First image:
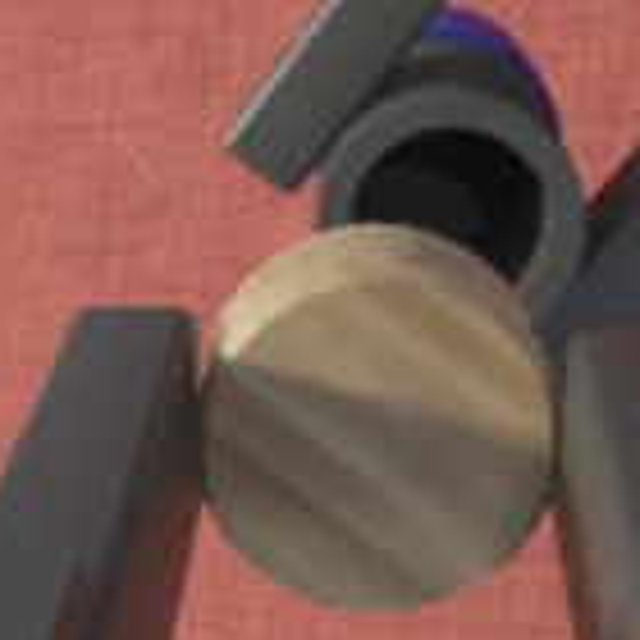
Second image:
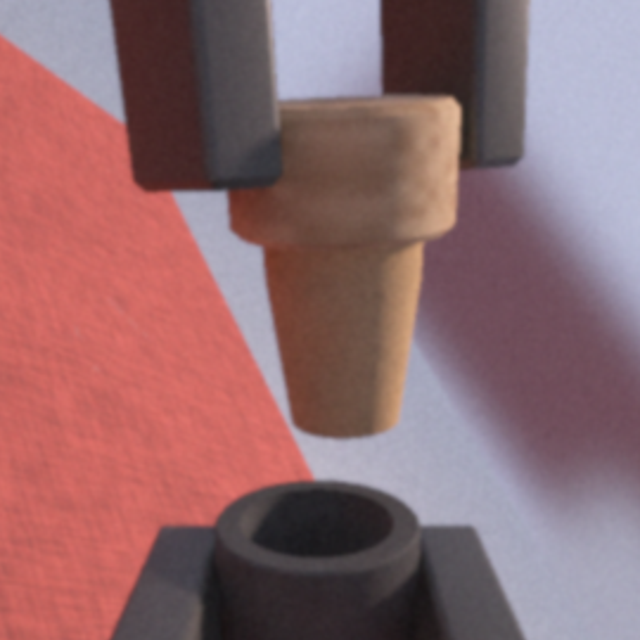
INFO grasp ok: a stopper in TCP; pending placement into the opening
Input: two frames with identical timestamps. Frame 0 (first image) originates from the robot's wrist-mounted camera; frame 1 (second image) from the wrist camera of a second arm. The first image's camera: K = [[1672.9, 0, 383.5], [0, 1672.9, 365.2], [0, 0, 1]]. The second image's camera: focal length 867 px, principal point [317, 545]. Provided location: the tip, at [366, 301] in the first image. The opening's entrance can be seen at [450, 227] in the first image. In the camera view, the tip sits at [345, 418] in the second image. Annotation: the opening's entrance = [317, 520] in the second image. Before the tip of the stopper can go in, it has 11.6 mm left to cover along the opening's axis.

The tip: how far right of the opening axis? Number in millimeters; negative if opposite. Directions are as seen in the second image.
4
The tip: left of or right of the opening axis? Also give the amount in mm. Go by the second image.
4 mm right
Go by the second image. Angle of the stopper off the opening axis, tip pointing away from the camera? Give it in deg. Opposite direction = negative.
1
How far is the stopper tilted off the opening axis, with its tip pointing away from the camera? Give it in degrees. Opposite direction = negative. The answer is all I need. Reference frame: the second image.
1
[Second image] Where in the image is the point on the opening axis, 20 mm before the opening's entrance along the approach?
[317, 380]
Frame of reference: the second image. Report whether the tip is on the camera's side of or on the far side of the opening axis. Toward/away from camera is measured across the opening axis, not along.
Far side
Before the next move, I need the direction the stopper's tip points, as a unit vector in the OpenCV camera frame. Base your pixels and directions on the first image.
[-0.03, -0.32, 0.95]
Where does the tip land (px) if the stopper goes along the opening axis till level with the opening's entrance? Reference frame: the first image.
[368, 271]
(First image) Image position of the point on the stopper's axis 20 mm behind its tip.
[372, 367]
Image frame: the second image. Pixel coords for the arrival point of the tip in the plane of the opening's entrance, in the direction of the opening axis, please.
[343, 493]
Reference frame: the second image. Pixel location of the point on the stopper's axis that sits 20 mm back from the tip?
[342, 272]
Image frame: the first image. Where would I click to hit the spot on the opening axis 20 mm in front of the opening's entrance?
[458, 278]
